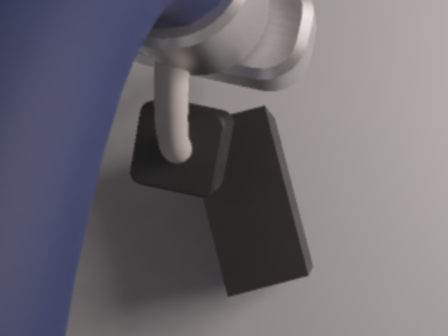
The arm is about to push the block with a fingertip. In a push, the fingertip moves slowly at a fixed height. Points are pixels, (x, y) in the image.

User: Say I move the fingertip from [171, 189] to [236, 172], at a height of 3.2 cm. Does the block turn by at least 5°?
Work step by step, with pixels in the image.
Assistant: In the image, it goes mostly right.
The center of mass is at [253, 200].
The push's line passes above the center of mass.
Pushing right, above the center of mass, turns it clockwise.
Answer: Yes
